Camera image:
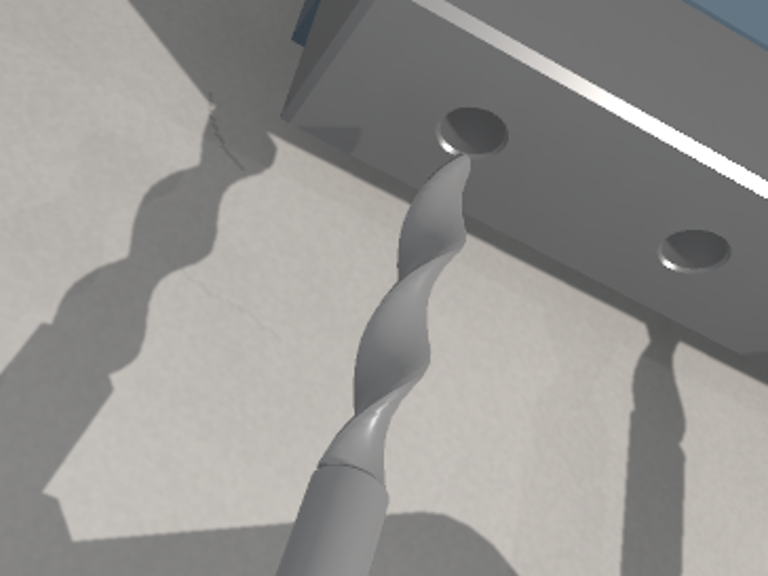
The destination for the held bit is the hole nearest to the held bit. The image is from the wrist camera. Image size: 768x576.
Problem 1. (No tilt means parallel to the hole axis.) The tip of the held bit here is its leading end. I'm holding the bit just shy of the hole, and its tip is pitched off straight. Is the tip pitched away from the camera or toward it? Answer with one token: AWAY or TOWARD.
AWAY

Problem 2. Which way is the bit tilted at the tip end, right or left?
Right

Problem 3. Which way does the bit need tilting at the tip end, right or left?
Left

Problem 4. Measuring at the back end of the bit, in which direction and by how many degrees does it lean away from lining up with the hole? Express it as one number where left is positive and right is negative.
+4°

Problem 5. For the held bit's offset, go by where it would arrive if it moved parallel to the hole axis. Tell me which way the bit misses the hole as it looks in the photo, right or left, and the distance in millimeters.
Left, 1 millimeter

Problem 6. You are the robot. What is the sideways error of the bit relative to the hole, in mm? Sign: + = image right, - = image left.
-1 mm

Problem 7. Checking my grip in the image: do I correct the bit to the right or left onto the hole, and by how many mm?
Right, 1 mm
